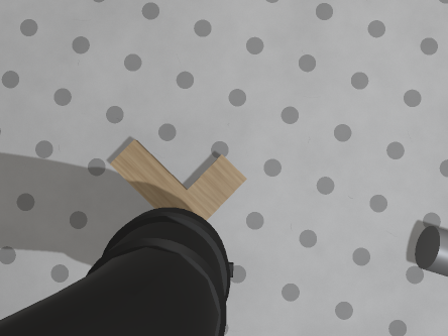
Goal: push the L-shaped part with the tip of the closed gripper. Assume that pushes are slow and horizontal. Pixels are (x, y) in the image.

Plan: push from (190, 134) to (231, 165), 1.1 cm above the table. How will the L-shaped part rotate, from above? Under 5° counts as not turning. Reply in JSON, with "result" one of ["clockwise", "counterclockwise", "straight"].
{"result": "clockwise"}
